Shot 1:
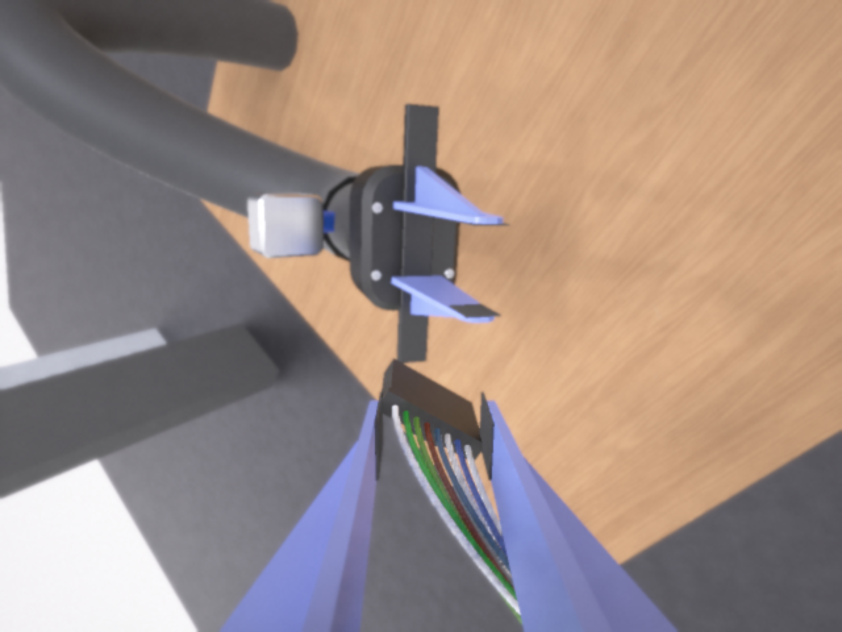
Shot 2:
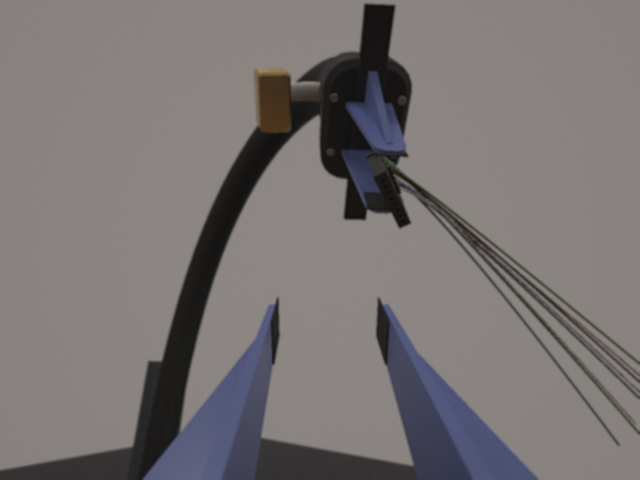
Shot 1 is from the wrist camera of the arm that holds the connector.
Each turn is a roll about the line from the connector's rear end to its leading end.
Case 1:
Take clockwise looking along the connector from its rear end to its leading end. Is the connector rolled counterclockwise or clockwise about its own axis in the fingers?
clockwise

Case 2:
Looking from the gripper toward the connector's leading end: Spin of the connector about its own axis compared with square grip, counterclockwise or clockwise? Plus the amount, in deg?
clockwise, 32°

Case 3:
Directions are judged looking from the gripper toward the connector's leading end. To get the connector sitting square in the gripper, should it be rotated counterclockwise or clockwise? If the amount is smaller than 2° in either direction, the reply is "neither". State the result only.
counterclockwise

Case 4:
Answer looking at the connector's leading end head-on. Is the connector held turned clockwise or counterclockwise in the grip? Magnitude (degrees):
counterclockwise, 32°

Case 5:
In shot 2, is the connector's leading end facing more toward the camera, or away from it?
toward
